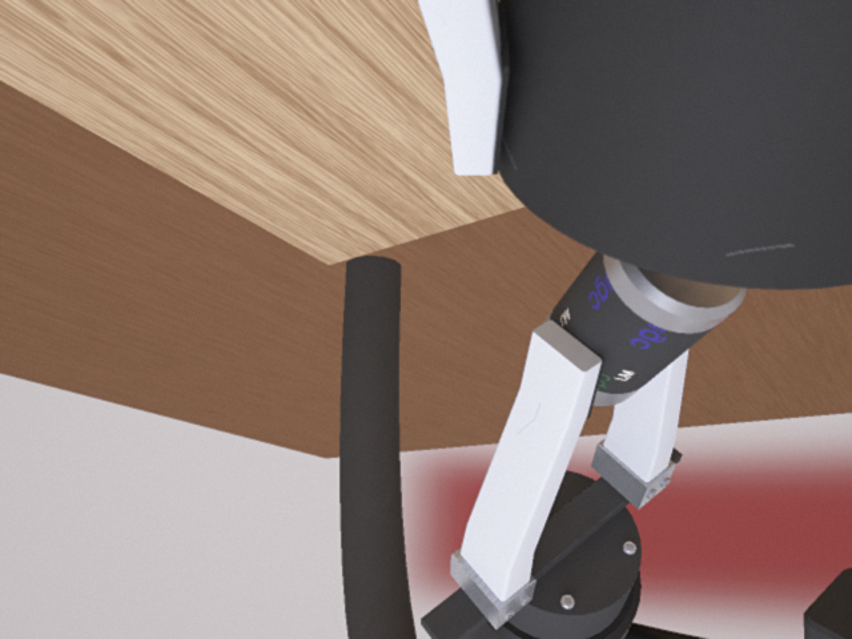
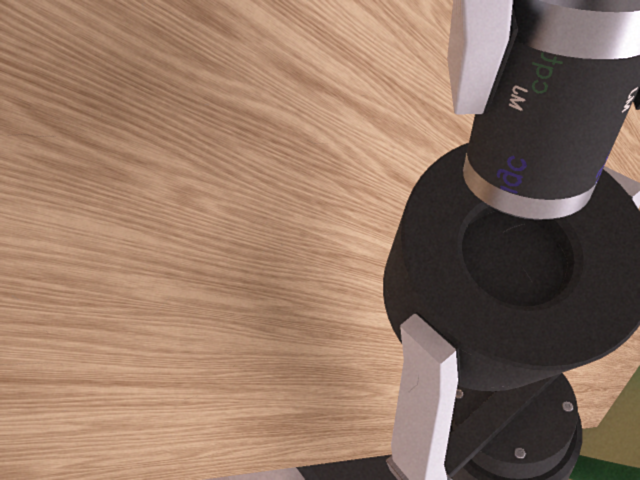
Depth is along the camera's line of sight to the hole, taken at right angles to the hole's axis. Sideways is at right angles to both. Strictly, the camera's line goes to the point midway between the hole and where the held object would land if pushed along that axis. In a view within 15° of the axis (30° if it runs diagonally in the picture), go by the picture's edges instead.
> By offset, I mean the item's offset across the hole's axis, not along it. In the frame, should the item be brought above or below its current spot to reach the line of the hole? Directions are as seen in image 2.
Below

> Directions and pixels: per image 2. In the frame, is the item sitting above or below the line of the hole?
Above

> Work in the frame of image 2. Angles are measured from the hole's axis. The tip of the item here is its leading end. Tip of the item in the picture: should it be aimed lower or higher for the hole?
higher

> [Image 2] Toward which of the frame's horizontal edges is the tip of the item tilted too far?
Toward the bottom edge

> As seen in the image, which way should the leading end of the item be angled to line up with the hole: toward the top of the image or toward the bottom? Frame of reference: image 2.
top

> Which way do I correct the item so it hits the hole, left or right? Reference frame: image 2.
right
